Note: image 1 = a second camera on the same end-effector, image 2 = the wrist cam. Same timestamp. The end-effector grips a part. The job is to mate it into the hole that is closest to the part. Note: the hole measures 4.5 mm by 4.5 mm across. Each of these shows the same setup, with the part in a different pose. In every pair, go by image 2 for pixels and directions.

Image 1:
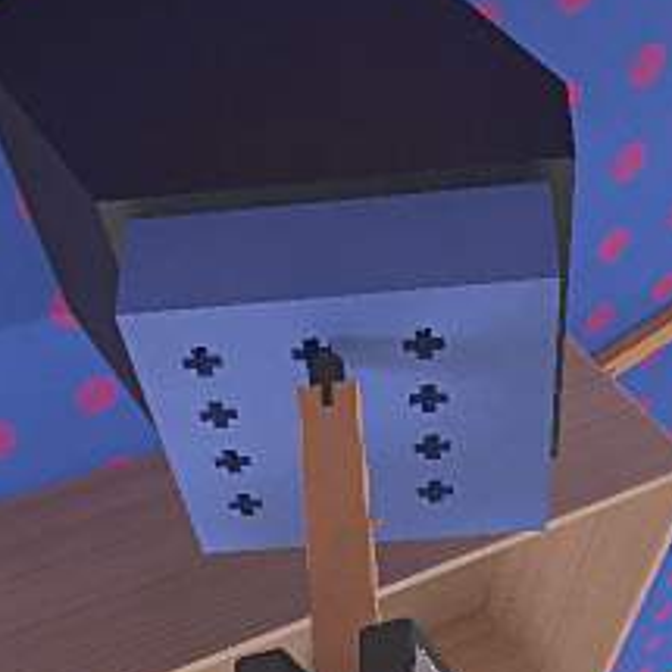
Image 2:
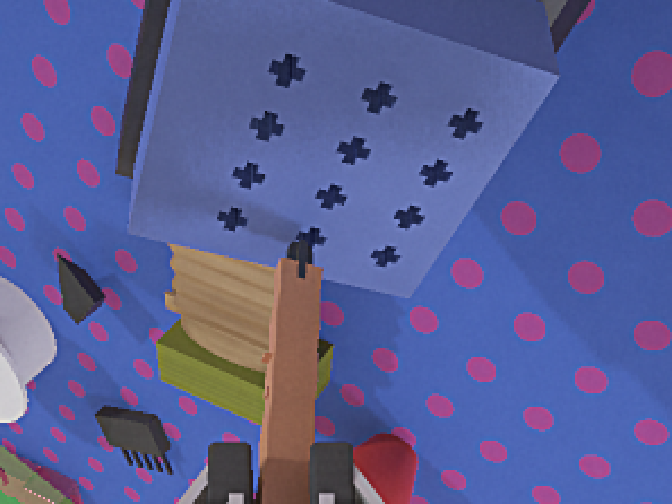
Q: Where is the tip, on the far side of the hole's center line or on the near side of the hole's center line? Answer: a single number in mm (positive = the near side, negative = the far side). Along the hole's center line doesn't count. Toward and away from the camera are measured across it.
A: 0.1

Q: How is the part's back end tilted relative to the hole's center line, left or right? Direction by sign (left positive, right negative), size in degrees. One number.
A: 3
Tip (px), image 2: (300, 244)
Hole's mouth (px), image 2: (311, 238)
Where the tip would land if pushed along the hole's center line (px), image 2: (300, 238)

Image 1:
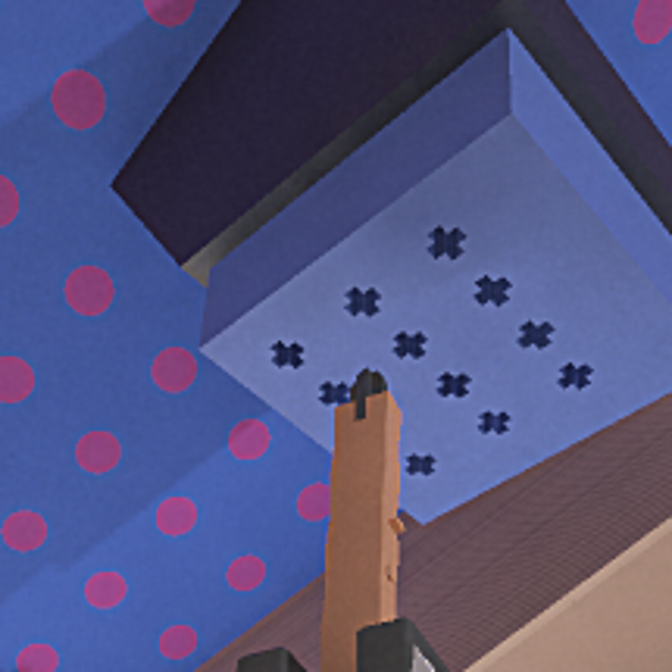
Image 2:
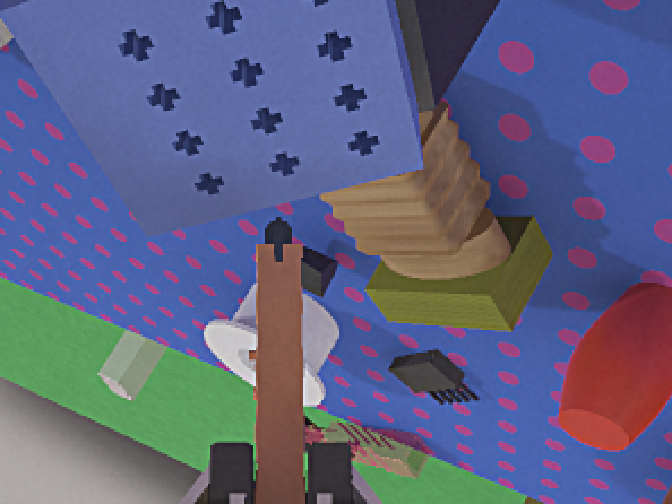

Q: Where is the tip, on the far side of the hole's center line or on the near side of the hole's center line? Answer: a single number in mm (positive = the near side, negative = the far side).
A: 0.4

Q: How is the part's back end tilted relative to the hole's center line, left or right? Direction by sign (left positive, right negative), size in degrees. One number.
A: 1
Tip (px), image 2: (278, 223)
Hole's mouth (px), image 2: (284, 164)
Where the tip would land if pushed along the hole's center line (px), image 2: (277, 162)

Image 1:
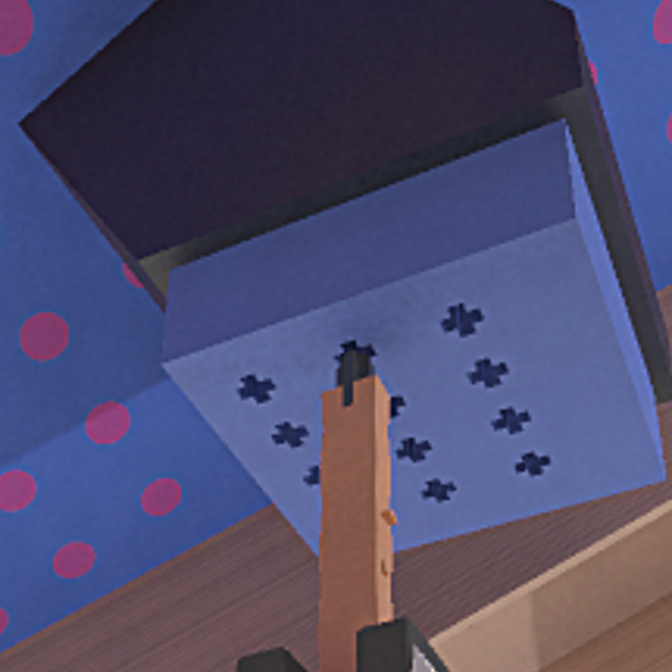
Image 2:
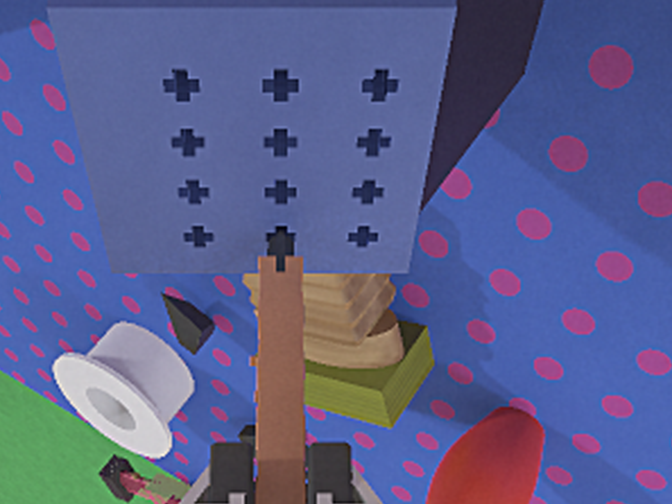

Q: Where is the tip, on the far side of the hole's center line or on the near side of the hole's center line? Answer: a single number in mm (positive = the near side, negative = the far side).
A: 0.0

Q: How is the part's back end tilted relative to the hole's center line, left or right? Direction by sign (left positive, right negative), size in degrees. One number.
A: 0
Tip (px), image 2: (280, 237)
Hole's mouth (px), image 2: (280, 237)
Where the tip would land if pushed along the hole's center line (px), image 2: (280, 237)
